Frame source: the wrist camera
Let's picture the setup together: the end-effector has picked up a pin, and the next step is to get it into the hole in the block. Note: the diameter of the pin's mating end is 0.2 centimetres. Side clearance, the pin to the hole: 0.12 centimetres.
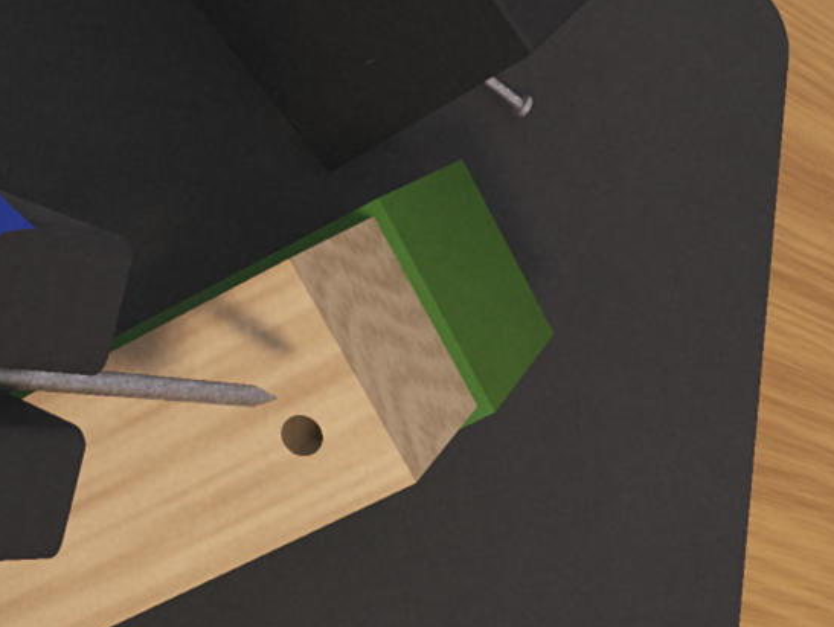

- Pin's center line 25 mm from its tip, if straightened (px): (160, 484)
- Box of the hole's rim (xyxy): [280, 414, 322, 456]

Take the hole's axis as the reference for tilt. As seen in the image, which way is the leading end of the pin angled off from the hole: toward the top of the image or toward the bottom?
bottom
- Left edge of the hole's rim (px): (280, 435)
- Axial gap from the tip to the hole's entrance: 1.31 cm
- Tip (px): (275, 398)

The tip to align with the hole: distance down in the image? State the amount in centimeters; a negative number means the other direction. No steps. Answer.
+0.74

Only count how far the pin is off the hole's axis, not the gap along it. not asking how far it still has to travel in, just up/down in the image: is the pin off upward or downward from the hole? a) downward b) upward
b
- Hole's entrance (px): (301, 435)

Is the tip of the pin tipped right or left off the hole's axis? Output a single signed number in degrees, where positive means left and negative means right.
-23

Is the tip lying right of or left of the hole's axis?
Right

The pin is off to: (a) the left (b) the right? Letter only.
b
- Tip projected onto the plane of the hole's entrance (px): (321, 363)
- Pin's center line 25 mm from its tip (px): (42, 378)
